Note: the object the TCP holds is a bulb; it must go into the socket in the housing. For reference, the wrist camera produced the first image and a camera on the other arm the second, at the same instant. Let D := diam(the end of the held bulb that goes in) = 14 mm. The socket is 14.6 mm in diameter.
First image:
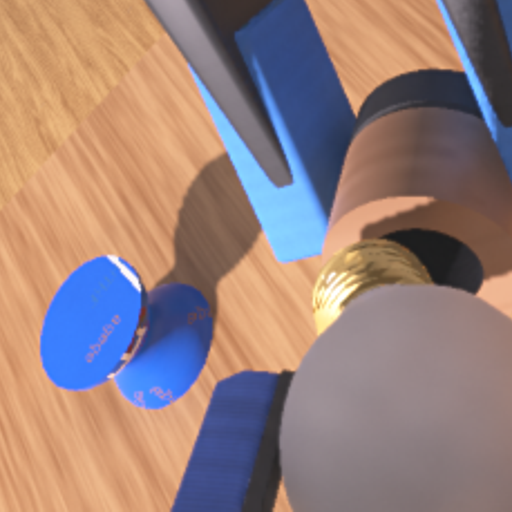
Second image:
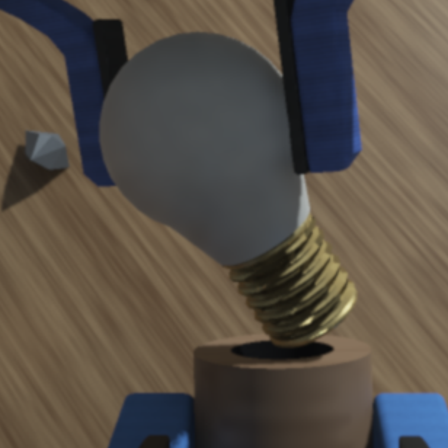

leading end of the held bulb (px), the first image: [370, 294]
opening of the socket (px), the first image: [423, 270]
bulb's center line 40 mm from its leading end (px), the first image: [449, 508]
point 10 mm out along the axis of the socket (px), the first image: [412, 343]
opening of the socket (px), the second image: [282, 348]
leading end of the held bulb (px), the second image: [314, 316]
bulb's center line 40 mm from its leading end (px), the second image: [155, 60]
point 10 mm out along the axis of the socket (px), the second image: [281, 277]
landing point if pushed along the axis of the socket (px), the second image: [315, 353]
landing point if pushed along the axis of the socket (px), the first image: [377, 259]

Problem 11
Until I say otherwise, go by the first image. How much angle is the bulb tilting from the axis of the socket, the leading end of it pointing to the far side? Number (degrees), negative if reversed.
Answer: +31

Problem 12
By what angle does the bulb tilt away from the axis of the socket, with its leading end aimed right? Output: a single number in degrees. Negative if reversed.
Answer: -14

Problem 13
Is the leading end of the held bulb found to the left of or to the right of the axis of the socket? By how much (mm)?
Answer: left, 5.7 mm

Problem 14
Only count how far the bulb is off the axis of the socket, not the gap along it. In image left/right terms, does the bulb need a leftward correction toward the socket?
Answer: No

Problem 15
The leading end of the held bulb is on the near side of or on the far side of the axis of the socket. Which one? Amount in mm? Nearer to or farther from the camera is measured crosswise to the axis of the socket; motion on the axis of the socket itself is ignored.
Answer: near side, 0.5 mm
